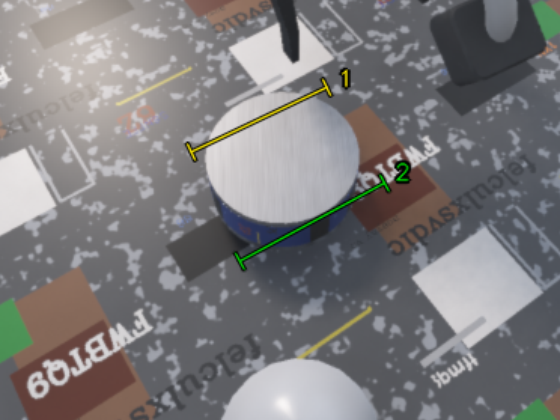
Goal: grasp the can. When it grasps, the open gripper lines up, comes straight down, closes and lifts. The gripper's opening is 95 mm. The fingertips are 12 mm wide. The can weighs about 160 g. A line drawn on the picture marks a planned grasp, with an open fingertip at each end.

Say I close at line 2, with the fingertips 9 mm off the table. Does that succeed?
No.
